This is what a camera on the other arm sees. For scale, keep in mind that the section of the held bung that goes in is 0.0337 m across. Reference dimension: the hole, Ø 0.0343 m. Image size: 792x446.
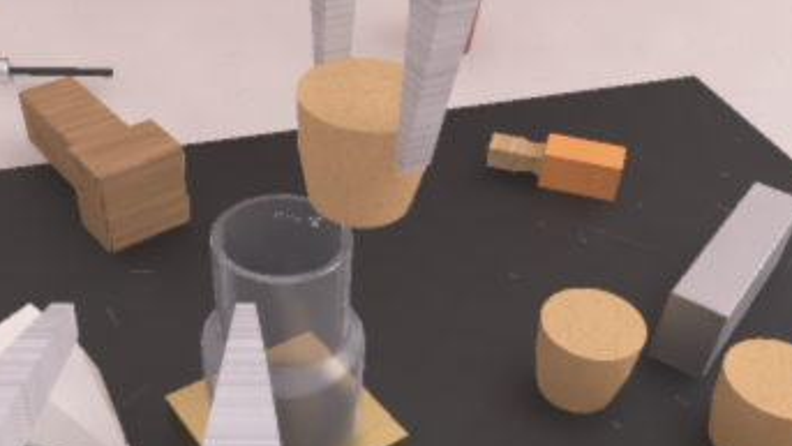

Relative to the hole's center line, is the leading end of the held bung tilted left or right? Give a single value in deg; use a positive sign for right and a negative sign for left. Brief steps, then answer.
Leading end at (359, 195)
30 mm back along its center line: (368, 96)
If it were straight, that would be at (364, 95)
The difference has a component of 4.1 px right
At about 4.07 px/mm, that's 4.1 / 4.07 = 1.0 mm
Its top leans asin(1.0 / 30) = 2° that way, so its leading end points left
=> -2
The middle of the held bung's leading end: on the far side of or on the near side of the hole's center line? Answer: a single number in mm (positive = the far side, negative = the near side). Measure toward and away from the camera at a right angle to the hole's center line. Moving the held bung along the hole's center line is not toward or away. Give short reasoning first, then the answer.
Leading end at (359, 195), hole at (281, 235)
Gap along the axis ≈ 11.8 mm
Pushed straight in, it lands at (357, 230)
Its miss has a component of 6.1 px to the far side
Scale that way ≈ 2.25 px/mm
Offset = 6.1 / 2.25 = 2.7 mm
=> 2.7
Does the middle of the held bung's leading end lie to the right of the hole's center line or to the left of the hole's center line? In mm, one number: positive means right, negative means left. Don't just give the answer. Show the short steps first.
Leading end at (359, 195), hole at (281, 235)
Gap along the axis ≈ 11.8 mm
Pushed straight in, it lands at (357, 230)
Its miss has a component of 75.9 px right
Scale that way ≈ 3.64 px/mm
Offset = 75.9 / 3.64 = 20.9 mm
=> 20.9
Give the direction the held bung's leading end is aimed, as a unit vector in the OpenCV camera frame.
[-0.07, 0.73, 0.68]
